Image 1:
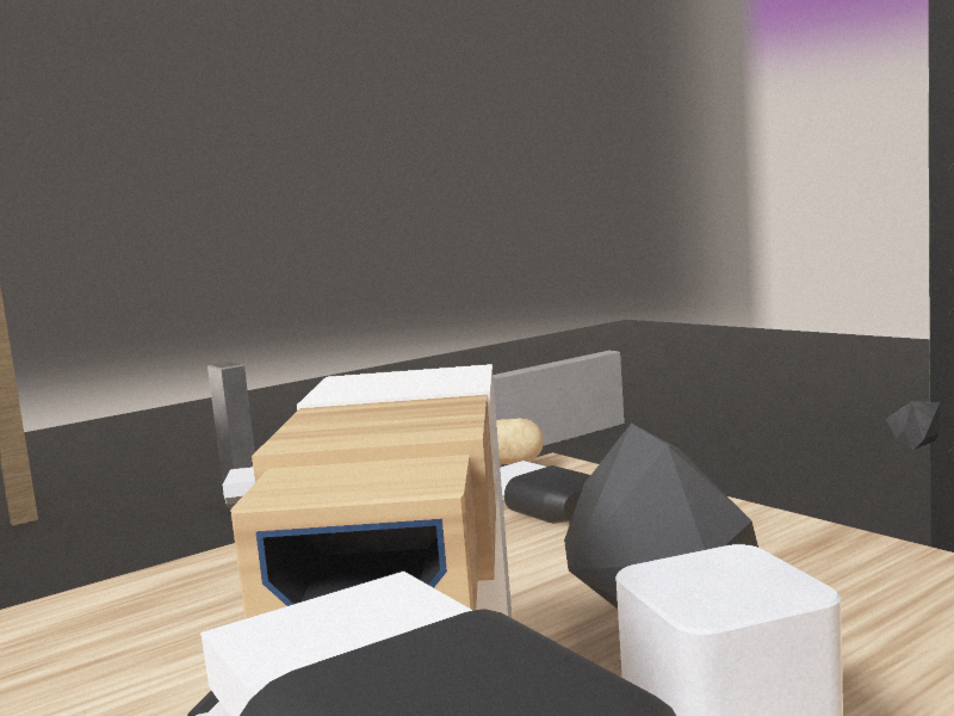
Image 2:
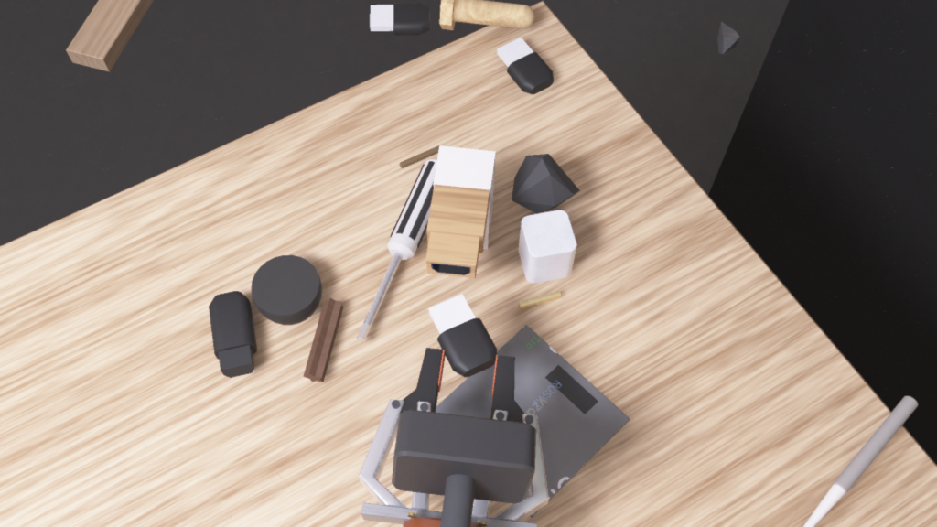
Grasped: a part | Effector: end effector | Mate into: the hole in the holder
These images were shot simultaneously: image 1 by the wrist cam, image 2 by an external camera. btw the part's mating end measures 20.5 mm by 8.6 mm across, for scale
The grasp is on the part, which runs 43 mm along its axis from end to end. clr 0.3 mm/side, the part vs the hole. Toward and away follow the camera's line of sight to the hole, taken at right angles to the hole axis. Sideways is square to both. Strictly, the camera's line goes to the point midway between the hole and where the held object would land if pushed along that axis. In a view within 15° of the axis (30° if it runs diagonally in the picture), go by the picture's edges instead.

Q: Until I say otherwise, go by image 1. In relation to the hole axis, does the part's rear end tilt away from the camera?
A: No
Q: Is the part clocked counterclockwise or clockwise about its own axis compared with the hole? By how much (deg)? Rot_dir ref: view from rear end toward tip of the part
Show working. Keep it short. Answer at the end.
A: Across its tip, its midline runs from [206, 676] to [407, 611]
Matched to the hole, that would run from [206, 674] to [407, 613]
So it's rolled about 1° counterclockwise
So: 1° counterclockwise
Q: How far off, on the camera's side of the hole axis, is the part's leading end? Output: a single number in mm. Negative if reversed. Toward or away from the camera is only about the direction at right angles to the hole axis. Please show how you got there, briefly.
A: Image 1: tip at [313, 642], hole at [353, 567]
Image 2: tip at [445, 304], hole at [451, 269]
Let g be the gap along the axis, d the offset away from image 1's camera, and s the offset to the right in image 1
s ≈ -0.8 mm
In image 1 it looks 7.8 mm out along the axis: 0.4 g + 0.92 d + 0.01 s = 7.8
In image 2 it looks 19.7 mm out along the axis: 0.88 g + 0.43 d + 0.18 s = 19.7
Solving: g = 23.4 mm, d = -1.7 mm
So: 1.7
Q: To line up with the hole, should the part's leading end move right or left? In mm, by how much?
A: 0.8 mm right
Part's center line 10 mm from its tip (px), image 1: [354, 678]
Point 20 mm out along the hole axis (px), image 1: [321, 644]
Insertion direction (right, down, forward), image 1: [0.03, -0.16, 0.99]
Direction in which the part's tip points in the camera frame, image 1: [-0.51, -0.05, 0.86]
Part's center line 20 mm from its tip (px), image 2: [461, 333]
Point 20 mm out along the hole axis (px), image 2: [446, 300]
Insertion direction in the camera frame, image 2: [0.12, -0.87, 0.48]
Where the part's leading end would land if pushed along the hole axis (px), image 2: [451, 268]
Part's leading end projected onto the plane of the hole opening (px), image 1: [351, 553]
